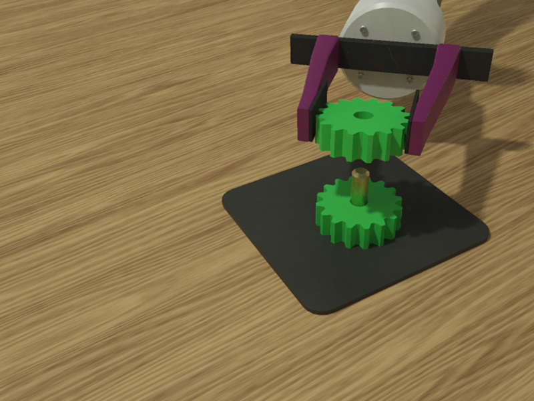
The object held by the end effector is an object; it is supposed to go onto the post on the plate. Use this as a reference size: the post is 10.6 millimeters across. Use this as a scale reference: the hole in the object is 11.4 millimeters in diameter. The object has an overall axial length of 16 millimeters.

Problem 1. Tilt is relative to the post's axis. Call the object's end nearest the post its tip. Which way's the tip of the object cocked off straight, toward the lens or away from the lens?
Toward

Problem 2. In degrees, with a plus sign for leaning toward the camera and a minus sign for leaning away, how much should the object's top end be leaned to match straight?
+7°

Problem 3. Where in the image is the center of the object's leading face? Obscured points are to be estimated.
(361, 141)

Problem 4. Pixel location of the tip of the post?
(360, 170)

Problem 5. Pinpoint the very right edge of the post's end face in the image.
(366, 170)

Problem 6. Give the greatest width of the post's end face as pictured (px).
11 px

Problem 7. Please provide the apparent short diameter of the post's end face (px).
6 px

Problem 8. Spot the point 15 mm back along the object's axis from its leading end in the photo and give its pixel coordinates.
(363, 117)

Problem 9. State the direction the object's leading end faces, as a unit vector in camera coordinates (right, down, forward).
[0.02, 0.86, 0.52]

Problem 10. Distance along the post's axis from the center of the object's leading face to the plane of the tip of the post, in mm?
22.0 mm

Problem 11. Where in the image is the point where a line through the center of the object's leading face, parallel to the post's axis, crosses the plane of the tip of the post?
(359, 172)

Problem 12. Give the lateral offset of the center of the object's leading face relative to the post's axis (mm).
2.2 mm
